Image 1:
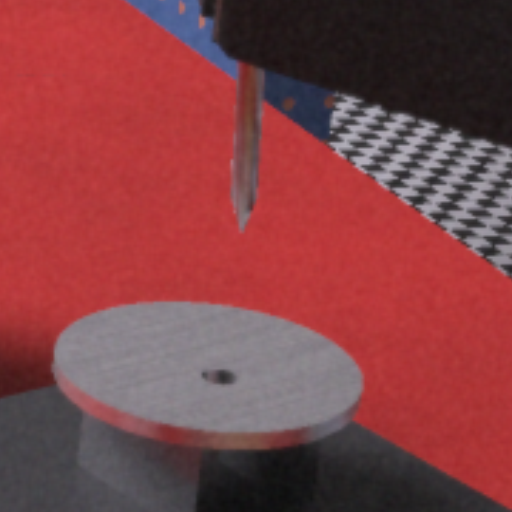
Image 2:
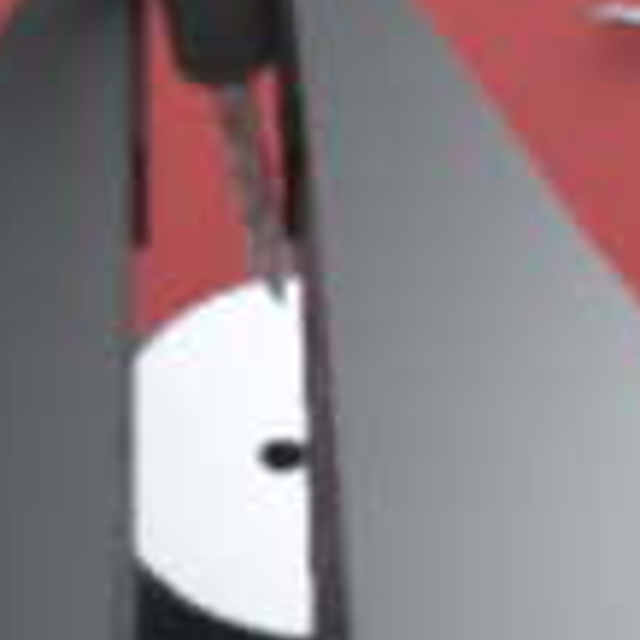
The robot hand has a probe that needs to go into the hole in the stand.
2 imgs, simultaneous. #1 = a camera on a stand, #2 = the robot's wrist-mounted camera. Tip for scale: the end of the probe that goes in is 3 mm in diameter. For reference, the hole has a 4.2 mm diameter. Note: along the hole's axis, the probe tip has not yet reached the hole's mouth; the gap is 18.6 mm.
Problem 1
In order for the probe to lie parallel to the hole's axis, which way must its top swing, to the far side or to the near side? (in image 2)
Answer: Near side
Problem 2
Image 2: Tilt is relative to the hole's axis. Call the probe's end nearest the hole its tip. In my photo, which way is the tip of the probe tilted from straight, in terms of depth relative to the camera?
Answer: Toward the camera
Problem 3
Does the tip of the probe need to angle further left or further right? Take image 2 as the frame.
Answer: Further left
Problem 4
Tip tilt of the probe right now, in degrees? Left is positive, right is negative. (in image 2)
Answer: -10°
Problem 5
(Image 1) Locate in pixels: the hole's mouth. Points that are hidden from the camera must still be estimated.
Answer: (220, 376)
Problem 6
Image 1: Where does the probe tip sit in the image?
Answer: (242, 230)
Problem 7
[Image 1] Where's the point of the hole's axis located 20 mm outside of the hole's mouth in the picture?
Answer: (239, 217)
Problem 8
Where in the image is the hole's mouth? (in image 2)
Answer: (281, 455)
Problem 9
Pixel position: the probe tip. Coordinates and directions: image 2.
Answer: (281, 310)
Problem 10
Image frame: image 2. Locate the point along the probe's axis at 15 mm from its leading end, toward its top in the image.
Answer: (248, 159)
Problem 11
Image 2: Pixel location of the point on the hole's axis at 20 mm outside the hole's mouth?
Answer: (287, 294)
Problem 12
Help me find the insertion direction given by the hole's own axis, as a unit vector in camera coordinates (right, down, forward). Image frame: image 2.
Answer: [0.09, 0.77, 0.63]
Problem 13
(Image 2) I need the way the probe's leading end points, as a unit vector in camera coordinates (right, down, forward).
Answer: [0.25, 0.81, 0.53]
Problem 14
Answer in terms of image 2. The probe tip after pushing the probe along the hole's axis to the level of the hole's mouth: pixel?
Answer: (277, 459)
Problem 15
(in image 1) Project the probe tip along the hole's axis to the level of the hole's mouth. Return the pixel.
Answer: (223, 378)
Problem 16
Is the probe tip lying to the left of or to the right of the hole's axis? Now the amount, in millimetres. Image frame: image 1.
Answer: 0.5 mm right
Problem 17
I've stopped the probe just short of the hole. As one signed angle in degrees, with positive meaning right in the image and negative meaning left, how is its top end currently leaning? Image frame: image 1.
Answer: -3°
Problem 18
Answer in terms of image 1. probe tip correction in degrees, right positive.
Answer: -3
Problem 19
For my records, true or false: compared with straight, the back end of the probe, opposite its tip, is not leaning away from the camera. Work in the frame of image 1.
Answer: True
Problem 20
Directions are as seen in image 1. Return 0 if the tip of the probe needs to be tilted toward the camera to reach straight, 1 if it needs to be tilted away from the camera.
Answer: 0
